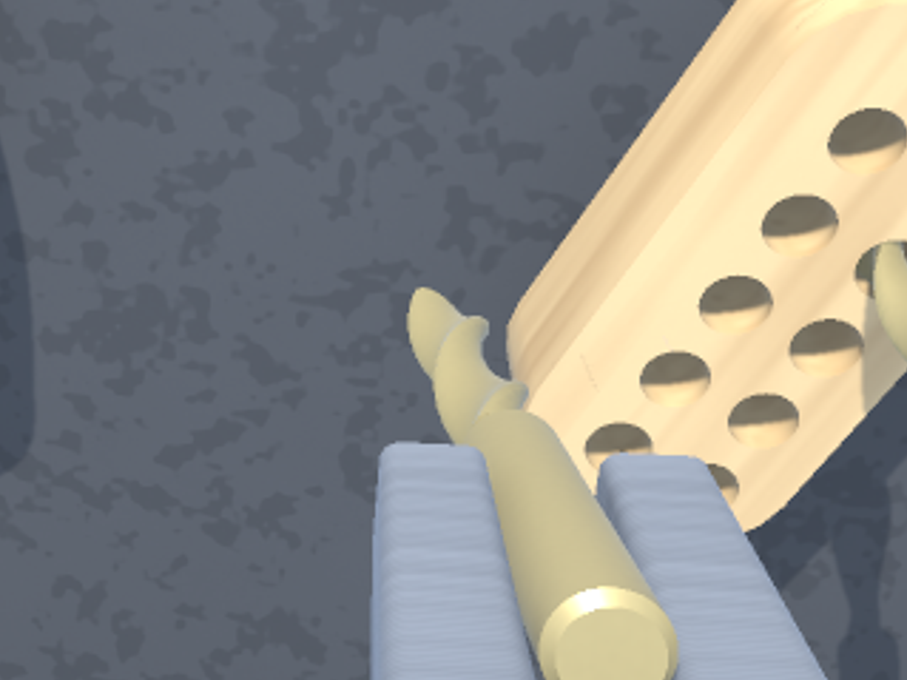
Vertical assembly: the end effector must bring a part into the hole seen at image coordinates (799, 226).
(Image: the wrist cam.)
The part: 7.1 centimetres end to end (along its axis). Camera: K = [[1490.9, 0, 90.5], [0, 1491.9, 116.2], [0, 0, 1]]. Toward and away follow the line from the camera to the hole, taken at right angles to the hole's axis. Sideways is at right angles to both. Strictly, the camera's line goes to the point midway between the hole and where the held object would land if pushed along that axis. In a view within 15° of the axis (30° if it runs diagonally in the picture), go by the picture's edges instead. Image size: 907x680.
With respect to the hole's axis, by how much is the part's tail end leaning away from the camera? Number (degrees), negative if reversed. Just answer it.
-15.1

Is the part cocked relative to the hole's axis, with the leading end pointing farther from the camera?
yes

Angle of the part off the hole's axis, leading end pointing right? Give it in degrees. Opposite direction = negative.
-9.4

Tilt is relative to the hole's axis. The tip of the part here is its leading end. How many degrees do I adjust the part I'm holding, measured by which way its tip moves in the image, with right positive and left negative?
9.4°

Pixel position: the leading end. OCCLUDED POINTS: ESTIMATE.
[440, 317]

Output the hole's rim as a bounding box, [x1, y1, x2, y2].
[761, 194, 838, 256]

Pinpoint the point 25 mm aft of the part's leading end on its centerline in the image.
[480, 395]

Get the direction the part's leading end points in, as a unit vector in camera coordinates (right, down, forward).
[0.09, -0.14, 0.99]

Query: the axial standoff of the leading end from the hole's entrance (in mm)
21

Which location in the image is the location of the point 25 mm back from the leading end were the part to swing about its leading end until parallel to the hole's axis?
[458, 471]

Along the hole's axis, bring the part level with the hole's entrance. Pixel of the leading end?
[429, 219]
